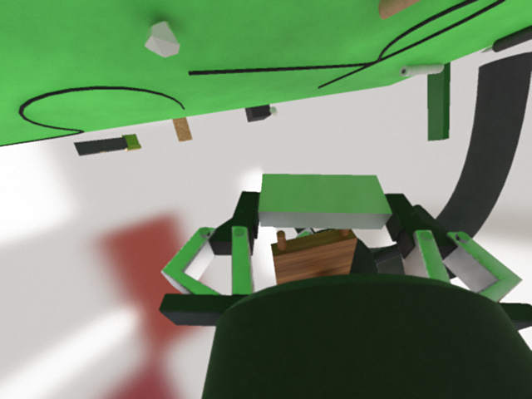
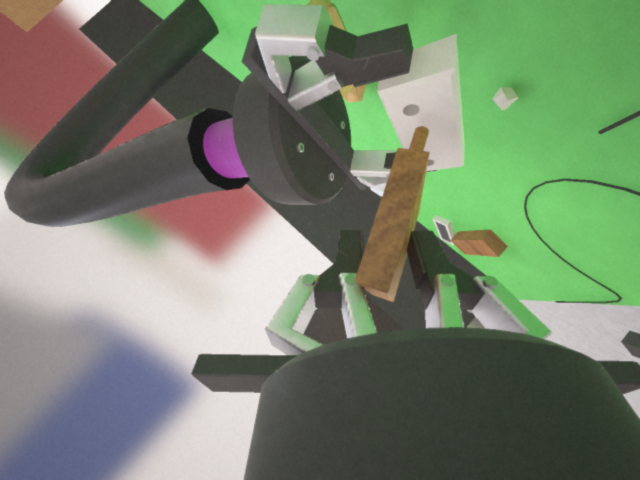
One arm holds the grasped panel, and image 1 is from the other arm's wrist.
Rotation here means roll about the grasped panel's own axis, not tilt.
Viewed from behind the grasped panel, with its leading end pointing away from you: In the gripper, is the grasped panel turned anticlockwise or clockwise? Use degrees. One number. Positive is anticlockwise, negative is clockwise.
14.5
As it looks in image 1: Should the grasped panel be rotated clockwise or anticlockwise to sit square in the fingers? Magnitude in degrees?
anticlockwise, 14.5°
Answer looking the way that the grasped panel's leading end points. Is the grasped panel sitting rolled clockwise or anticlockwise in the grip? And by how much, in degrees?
anticlockwise, 14.5°
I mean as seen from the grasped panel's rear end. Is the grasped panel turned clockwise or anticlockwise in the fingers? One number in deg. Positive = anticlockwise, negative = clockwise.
14.5
